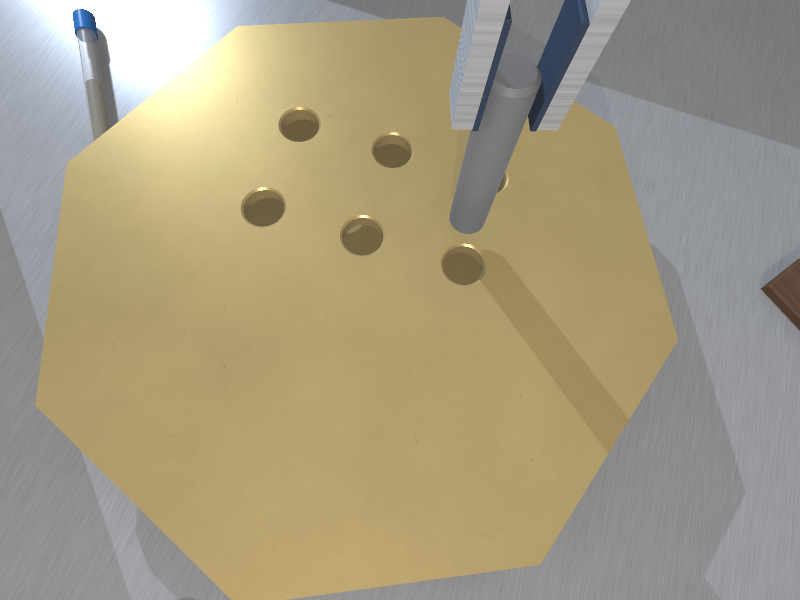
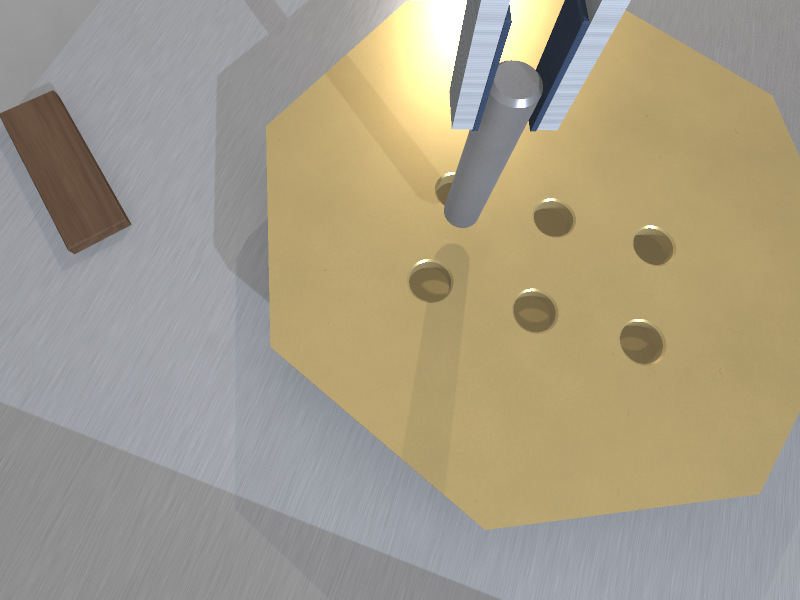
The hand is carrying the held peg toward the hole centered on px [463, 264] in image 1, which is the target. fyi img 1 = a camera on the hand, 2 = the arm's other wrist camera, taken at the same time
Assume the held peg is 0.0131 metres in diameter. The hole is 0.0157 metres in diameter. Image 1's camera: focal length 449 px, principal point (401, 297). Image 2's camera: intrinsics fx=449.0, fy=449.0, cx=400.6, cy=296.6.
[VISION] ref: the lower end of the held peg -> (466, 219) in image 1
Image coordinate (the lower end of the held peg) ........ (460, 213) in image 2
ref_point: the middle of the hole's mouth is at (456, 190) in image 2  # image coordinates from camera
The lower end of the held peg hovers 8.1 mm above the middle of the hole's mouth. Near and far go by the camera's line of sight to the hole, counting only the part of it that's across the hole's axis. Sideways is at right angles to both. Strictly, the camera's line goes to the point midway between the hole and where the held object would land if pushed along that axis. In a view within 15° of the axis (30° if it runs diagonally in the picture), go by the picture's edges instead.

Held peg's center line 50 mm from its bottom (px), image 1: (497, 124)
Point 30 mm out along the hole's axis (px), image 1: (480, 229)
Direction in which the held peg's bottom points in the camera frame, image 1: [-0.03, 0.34, 0.94]
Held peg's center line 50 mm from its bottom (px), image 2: (496, 128)
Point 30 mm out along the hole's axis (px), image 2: (470, 142)
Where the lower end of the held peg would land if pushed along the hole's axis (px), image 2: (457, 223)
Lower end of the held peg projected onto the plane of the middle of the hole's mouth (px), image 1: (462, 229)

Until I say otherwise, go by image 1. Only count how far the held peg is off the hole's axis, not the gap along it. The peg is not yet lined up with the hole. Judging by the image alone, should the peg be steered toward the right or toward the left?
Toward the right

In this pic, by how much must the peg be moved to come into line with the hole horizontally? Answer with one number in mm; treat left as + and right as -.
-6 mm

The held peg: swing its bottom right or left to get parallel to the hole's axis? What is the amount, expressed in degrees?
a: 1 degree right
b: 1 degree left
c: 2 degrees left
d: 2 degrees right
c

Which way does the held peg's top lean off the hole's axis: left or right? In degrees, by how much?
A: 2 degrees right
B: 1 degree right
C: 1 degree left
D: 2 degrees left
D

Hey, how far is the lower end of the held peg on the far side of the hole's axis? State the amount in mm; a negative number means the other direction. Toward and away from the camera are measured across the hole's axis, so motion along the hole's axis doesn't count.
13

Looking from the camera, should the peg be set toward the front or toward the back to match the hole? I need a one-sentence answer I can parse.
It should be set toward the front.

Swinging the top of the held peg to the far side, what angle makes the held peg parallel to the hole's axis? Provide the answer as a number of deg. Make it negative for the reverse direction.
-2
